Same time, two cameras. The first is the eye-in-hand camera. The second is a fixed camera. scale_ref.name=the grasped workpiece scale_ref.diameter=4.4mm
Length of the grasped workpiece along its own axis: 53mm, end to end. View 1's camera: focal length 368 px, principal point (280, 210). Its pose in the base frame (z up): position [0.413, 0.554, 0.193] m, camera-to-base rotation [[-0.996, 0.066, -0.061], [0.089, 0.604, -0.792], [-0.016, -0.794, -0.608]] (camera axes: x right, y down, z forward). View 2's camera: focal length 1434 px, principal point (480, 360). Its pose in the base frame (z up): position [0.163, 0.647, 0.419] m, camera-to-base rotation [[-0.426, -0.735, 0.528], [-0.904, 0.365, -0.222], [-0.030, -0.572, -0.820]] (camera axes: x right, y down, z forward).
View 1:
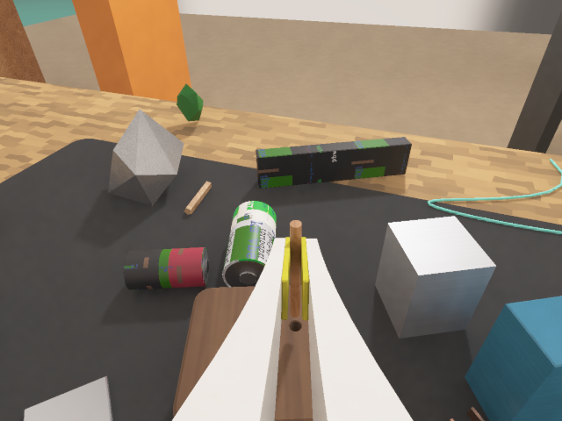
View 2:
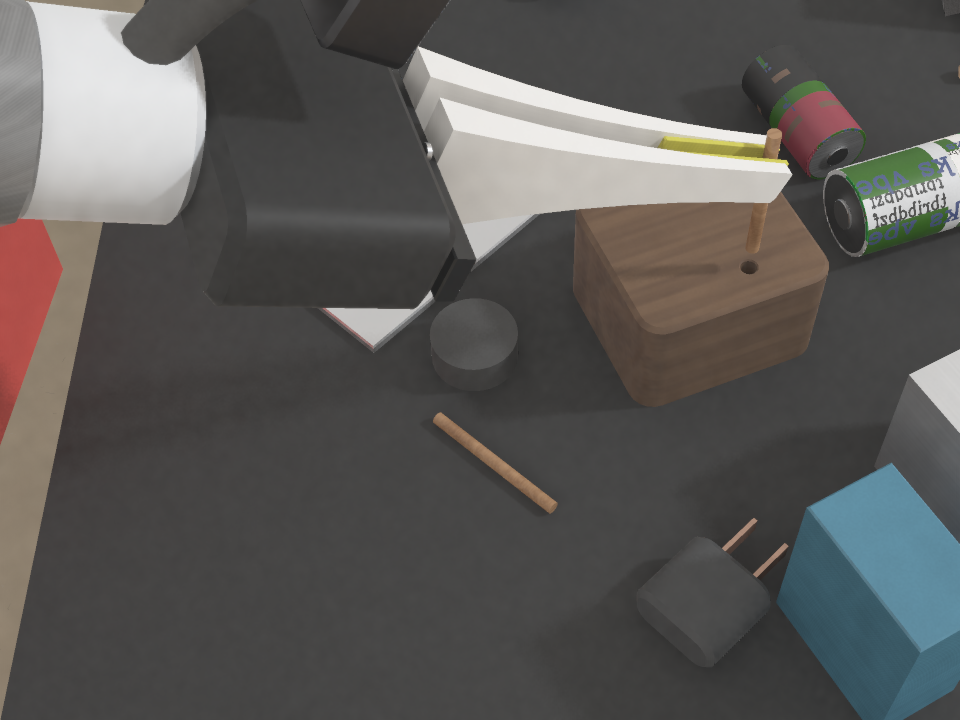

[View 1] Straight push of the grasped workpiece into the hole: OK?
Yes. It's lined up and straight, so slide it straight in.
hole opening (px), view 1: (295, 325)
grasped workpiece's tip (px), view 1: (295, 313)
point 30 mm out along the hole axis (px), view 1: (295, 283)
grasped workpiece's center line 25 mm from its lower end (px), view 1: (295, 275)
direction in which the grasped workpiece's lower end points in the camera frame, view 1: [0.02, 0.79, 0.61]
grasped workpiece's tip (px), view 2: (752, 248)
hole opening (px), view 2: (748, 266)
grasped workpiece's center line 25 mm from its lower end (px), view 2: (762, 197)
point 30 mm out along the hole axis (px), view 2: (760, 207)
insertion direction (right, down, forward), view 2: [0.03, 0.57, 0.82]
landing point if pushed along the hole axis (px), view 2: (748, 266)
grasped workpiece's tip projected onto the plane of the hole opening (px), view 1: (294, 325)
